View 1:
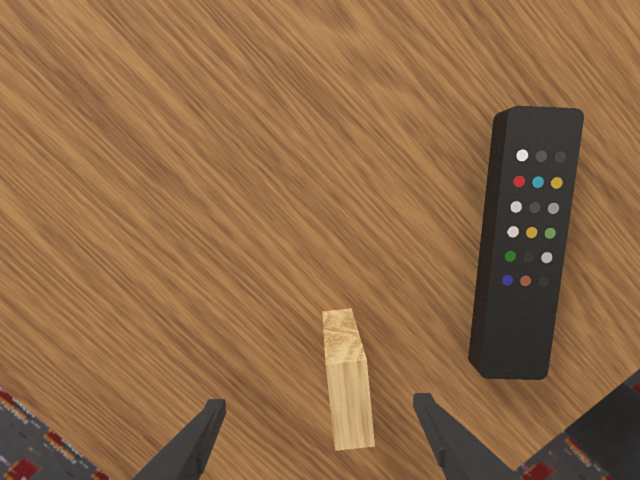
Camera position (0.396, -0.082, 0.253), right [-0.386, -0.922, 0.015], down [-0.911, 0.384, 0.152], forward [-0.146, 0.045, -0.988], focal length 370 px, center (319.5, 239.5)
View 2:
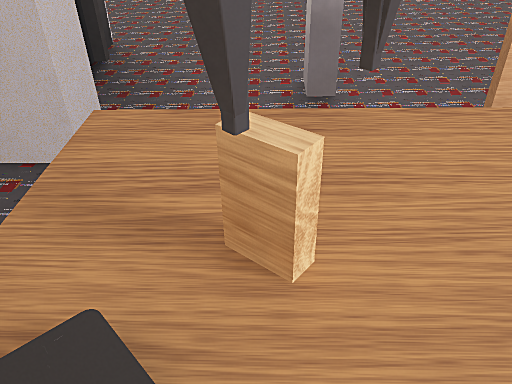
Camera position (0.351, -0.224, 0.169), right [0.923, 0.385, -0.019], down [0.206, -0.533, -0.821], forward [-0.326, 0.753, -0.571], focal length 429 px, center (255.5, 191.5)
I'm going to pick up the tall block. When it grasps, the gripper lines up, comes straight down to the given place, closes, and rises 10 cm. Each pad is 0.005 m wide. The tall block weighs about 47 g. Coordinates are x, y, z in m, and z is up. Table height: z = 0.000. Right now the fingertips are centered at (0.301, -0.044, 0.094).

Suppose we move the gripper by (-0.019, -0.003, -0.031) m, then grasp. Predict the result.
It's held firmly, and lifts cleanly.

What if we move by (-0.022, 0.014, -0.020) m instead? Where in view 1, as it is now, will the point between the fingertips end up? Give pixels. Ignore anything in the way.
(311, 426)

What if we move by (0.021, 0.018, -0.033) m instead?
(274, 347)

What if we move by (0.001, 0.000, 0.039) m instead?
(320, 463)
